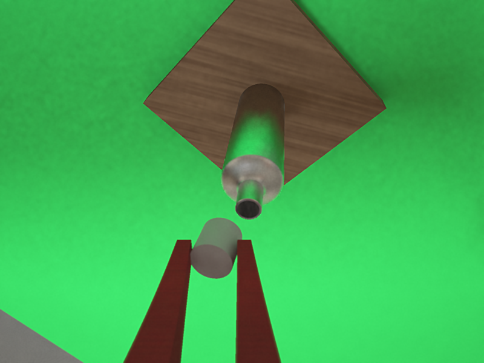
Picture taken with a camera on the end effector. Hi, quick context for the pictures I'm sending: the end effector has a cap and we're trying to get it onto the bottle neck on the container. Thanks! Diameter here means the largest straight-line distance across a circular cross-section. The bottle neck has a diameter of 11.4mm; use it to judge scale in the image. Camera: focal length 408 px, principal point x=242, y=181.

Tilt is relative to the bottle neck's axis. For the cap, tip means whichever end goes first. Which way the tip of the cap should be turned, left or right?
It should be turned to the left.
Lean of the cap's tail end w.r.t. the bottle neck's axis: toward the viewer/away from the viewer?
Toward
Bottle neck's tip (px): x=248, y=209
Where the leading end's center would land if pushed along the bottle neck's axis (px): x=224, y=224
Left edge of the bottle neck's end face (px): x=235, y=207
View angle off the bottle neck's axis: 38 deg
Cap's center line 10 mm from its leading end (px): x=216, y=249
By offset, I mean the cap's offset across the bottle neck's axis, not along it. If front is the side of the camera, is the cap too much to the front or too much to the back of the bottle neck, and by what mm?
Too much to the back, 10 mm.
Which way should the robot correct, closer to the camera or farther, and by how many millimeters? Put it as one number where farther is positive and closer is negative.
-10 mm
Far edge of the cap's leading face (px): x=220, y=248
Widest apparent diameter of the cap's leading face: 41 px
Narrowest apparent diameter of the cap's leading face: 31 px
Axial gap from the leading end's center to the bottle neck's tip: 6 mm
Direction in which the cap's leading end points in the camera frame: [0.21, -0.50, 0.84]
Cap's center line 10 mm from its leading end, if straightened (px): x=219, y=250
